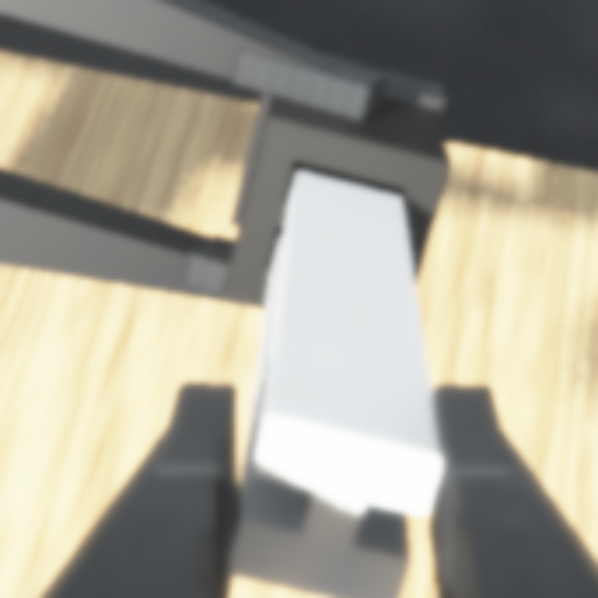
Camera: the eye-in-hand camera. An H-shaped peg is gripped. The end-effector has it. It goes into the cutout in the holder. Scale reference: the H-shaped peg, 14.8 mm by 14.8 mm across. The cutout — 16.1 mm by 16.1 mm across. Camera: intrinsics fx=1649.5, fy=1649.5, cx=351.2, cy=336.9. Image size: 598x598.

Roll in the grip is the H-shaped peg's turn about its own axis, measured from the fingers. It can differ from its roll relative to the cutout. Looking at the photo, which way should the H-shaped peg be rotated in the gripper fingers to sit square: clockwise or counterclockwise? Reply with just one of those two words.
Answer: counterclockwise
